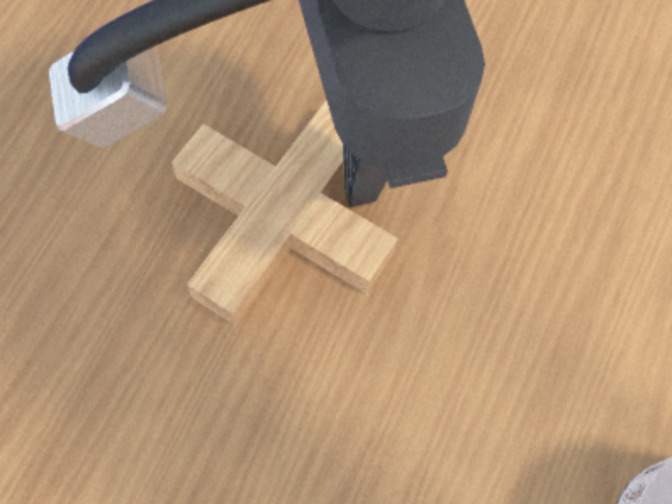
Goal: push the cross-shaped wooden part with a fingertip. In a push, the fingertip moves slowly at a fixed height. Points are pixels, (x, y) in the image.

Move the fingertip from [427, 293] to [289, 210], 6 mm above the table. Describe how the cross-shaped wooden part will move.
It slides along with almost no turn.
